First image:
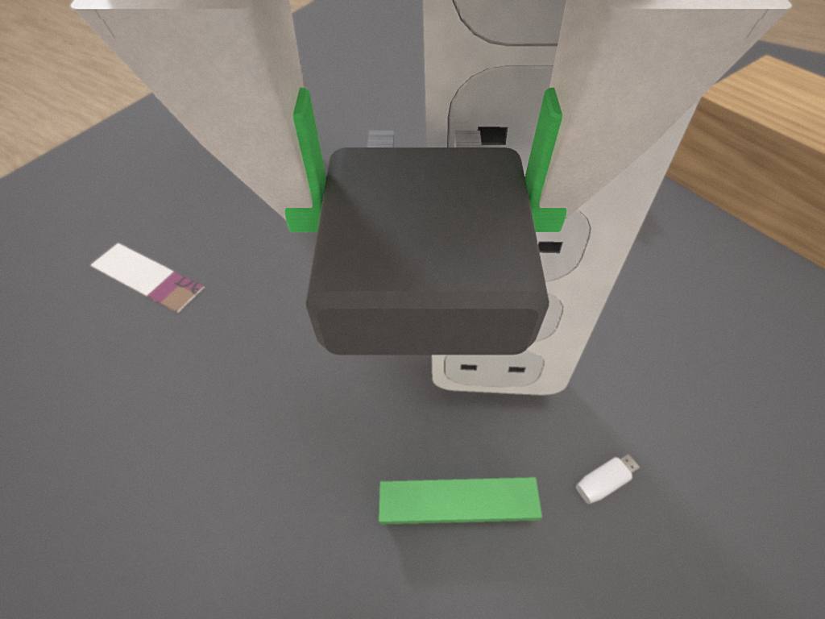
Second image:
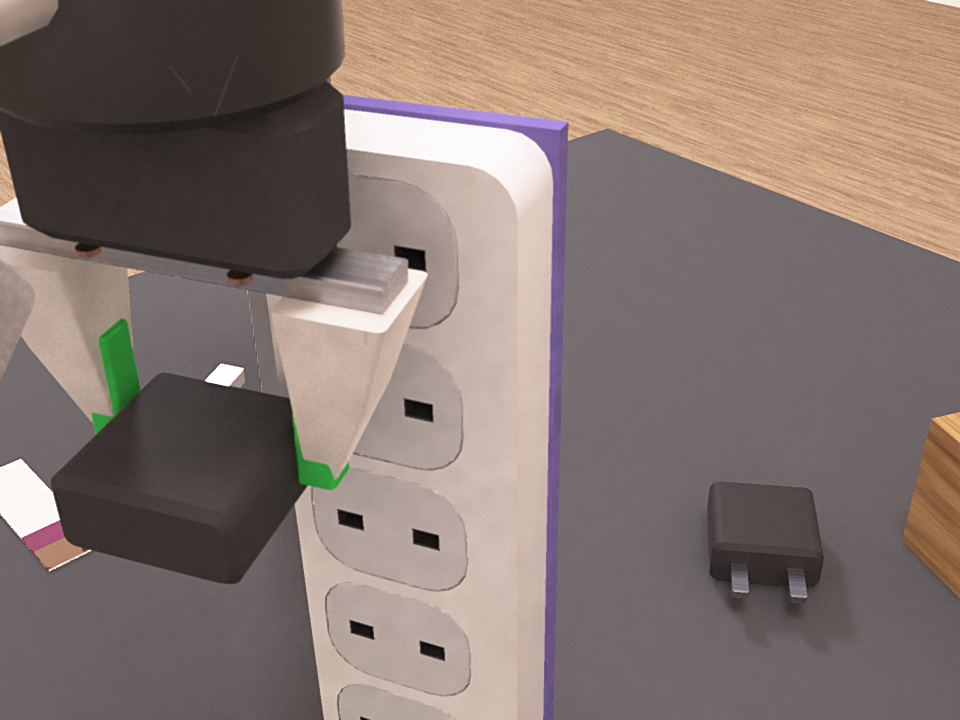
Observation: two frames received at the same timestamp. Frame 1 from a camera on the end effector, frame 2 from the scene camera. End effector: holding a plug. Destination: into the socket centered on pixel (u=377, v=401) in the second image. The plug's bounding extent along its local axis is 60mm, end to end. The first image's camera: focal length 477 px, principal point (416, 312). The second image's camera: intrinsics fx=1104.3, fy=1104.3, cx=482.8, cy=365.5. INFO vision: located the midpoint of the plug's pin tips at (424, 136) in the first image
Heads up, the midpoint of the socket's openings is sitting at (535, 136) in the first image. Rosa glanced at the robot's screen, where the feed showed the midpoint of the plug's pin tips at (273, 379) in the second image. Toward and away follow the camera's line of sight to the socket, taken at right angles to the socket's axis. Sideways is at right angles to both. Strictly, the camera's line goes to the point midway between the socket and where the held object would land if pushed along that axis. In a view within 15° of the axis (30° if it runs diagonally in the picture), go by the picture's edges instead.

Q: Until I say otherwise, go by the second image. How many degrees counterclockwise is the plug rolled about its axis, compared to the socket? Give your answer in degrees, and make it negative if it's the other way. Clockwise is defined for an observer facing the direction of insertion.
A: -2.3
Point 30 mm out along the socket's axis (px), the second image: (316, 471)
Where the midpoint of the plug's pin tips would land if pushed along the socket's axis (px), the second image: (276, 377)

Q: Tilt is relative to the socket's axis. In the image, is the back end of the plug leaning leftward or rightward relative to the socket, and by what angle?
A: Rightward, 4.1°

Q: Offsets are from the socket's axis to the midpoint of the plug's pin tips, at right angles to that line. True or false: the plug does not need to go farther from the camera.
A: True
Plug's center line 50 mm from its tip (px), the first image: (426, 289)
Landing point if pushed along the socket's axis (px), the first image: (424, 133)
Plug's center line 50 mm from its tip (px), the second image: (166, 504)

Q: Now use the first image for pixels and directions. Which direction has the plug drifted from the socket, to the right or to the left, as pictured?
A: It has drifted to the left.

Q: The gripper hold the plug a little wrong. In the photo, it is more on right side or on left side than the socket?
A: Left side

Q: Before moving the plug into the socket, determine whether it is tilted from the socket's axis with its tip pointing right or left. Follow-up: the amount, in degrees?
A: Left, 4.2°
